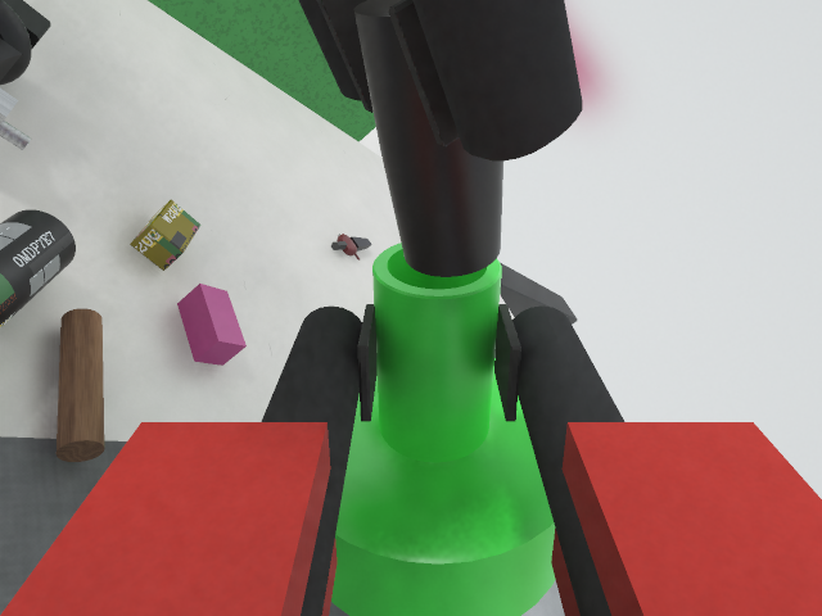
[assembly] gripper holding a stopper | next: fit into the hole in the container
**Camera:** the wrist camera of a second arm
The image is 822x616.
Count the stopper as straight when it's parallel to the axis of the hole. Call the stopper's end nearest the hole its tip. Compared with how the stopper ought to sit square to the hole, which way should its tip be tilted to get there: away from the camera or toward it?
Toward it
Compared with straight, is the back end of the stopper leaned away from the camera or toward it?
Toward the camera
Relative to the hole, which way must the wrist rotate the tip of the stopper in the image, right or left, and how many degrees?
Left, 6 degrees
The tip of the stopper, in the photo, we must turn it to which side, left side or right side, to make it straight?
left
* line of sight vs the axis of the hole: 62°
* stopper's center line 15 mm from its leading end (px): [444, 170]
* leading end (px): [452, 249]
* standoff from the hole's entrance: 8 mm
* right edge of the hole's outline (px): [486, 265]
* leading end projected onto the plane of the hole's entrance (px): [450, 291]
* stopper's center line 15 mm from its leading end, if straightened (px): [454, 167]
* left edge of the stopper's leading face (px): [404, 253]
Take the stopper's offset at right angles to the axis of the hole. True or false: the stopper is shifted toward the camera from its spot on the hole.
True
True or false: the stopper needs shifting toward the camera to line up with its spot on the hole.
False
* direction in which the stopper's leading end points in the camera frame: [0.11, 0.81, 0.57]
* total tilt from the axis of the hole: 8°
